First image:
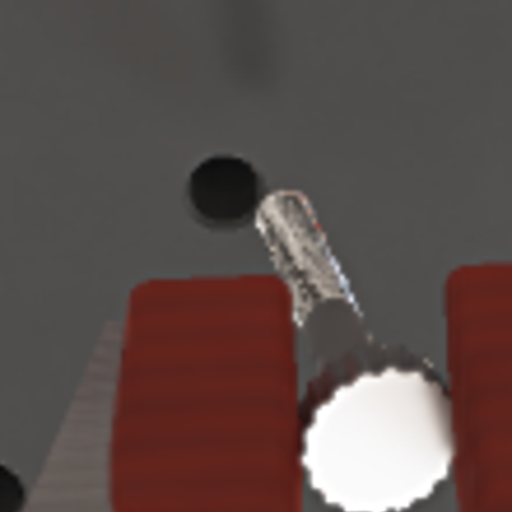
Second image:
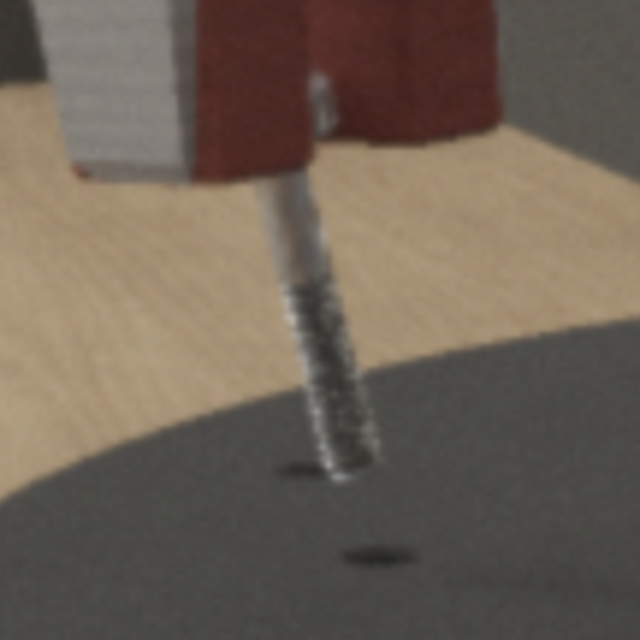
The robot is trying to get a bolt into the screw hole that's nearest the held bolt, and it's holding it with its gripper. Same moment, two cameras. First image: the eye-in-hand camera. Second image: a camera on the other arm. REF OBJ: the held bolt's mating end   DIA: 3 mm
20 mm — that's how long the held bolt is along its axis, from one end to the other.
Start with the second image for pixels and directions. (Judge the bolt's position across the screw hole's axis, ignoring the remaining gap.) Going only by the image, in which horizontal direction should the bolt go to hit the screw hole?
Rightward

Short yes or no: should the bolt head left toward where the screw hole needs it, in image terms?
No

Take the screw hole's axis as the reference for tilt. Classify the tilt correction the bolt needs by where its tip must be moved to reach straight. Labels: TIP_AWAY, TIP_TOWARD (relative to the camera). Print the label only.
TIP_TOWARD

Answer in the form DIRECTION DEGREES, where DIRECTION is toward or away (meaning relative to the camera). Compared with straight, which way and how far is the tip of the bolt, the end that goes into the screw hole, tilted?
away 8.1

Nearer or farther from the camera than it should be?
nearer

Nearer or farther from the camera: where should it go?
farther

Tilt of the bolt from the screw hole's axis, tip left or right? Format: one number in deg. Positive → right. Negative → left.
+10.1

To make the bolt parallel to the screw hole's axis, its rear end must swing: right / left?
right

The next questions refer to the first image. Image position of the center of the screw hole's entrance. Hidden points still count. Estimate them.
(223, 191)

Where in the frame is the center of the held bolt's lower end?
(283, 213)

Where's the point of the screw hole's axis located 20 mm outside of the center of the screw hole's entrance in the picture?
(211, 398)

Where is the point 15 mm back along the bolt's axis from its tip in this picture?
(354, 375)

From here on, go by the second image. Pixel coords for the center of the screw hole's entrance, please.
(386, 554)

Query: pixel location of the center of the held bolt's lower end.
(356, 468)

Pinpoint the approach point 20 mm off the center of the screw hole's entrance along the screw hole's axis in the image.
(360, 172)

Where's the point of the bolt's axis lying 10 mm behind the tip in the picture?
(308, 285)

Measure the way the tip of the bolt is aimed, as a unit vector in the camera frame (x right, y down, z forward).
[0.24, 0.95, 0.18]

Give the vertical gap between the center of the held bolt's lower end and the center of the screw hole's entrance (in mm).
5.3

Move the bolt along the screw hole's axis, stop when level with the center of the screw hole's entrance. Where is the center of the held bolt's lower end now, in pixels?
(363, 571)

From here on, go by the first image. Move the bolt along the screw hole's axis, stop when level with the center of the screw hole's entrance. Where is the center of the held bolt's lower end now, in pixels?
(283, 166)

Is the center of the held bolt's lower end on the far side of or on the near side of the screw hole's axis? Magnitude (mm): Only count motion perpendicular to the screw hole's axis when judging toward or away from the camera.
1.7 mm to the near side
